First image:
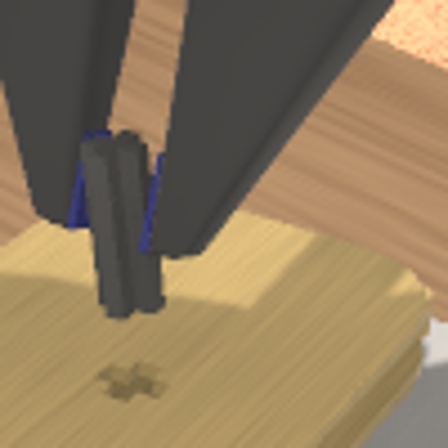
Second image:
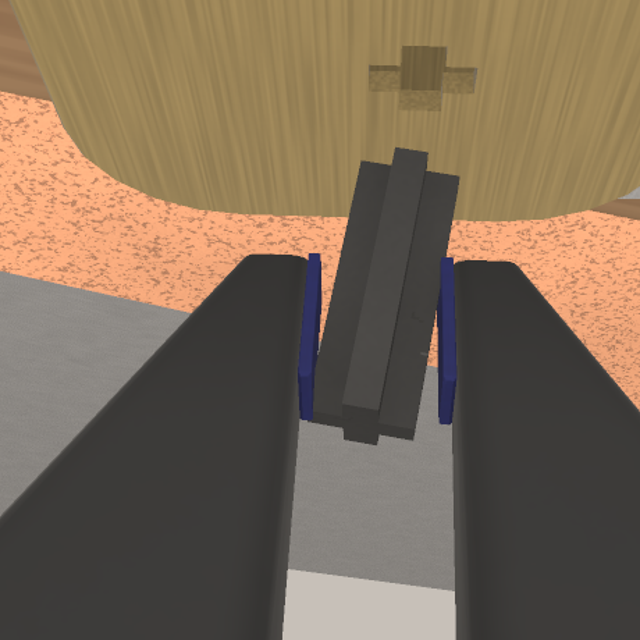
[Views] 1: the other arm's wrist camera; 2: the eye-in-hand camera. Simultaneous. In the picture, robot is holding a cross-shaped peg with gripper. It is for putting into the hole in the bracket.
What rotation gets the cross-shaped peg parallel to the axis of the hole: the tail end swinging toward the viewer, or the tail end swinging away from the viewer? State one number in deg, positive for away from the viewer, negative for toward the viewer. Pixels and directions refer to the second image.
0
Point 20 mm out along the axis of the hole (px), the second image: (419, 259)
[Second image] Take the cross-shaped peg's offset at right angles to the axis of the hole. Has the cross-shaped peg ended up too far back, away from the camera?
No
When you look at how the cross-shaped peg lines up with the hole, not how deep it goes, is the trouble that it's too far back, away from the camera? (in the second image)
No
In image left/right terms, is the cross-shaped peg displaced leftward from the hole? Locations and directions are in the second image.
Yes
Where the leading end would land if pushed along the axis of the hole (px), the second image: (411, 73)
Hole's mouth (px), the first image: (133, 381)
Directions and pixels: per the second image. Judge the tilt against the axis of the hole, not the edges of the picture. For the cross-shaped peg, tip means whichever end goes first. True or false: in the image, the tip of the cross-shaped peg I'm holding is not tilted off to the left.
True
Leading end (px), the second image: (409, 176)
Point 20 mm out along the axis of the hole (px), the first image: (136, 260)
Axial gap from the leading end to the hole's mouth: 11.8 mm
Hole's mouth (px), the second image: (422, 79)
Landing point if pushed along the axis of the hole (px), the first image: (130, 375)
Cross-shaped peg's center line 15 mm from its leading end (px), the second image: (381, 319)
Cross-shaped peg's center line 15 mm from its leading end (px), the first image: (121, 209)
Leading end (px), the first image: (132, 305)
